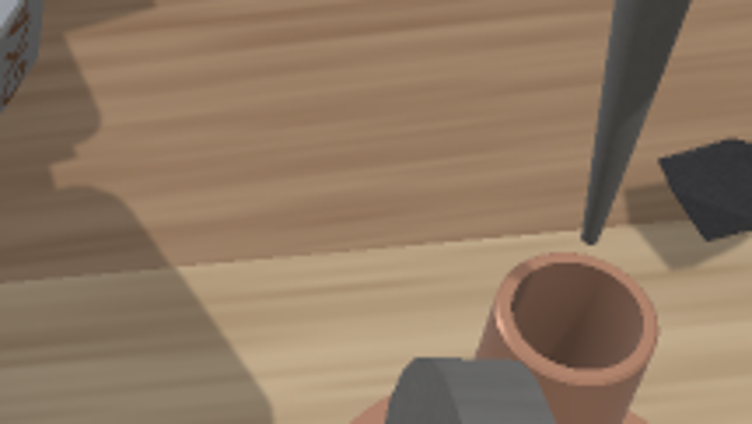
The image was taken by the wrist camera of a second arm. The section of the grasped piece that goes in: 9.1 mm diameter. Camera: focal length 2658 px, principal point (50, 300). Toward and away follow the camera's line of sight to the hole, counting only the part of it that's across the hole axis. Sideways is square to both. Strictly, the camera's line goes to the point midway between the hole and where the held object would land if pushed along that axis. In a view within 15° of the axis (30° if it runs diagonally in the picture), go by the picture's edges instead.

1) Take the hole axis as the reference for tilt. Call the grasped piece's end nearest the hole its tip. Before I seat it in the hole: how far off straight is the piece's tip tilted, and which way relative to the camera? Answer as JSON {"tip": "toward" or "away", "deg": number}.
{"tip": "toward", "deg": 4}
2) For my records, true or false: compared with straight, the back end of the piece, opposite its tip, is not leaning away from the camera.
False
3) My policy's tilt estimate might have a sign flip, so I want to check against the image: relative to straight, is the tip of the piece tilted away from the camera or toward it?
The tip is tilted toward the camera.
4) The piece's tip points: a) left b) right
b
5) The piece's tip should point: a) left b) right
a
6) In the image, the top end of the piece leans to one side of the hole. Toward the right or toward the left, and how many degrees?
Toward the left, 4°
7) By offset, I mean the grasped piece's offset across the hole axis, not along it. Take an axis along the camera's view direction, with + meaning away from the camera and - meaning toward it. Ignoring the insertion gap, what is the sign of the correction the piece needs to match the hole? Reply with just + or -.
-
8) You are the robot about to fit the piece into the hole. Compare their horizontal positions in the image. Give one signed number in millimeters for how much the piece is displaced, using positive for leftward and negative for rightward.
+1.6 mm
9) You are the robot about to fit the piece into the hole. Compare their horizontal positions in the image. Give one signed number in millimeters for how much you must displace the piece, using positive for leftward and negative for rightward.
-1.6 mm
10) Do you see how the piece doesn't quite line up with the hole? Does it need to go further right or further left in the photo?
It needs to go further right.
